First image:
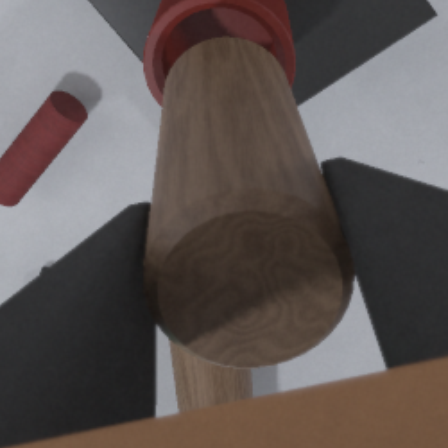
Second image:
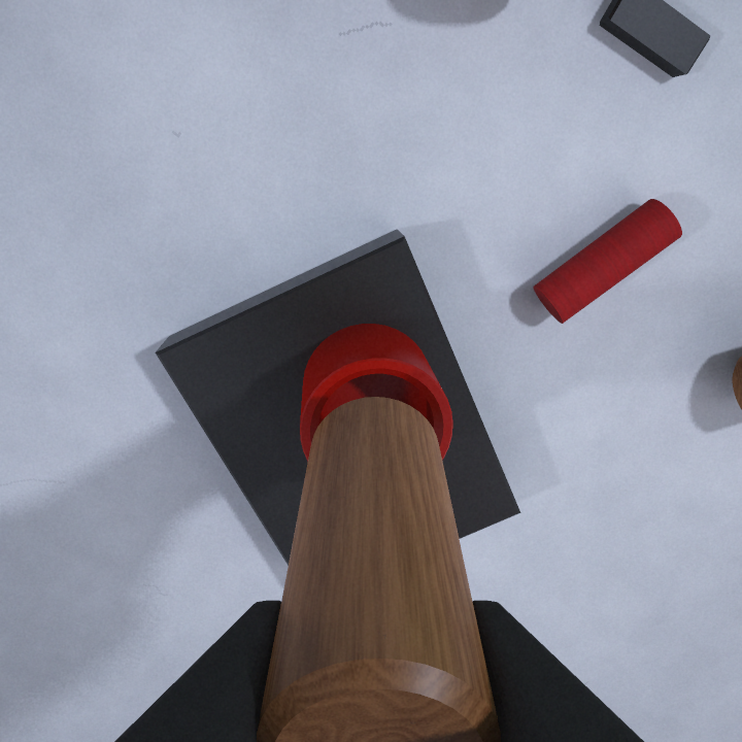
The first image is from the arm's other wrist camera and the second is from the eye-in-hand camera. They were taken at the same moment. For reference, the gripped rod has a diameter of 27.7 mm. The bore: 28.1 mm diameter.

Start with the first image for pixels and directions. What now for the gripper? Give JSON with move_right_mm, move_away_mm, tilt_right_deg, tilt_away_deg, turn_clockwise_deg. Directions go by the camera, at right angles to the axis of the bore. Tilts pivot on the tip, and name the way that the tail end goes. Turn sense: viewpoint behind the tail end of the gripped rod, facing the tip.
{"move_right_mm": -2.2, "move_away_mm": -1.1, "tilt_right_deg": -4, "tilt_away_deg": 4, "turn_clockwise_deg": 0}
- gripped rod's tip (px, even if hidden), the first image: (226, 93)
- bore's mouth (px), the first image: (218, 65)
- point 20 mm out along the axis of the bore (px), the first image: (215, 102)
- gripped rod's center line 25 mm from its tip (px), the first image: (231, 142)
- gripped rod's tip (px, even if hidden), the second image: (374, 450)
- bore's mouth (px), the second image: (377, 431)
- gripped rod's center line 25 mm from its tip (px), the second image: (375, 521)
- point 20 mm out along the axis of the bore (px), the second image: (386, 473)
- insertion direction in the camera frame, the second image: [-0.08, -0.34, 0.94]
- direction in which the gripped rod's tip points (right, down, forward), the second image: [0.00, -0.38, 0.92]
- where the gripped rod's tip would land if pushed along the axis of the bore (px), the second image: (370, 425)
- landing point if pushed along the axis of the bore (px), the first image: (227, 70)
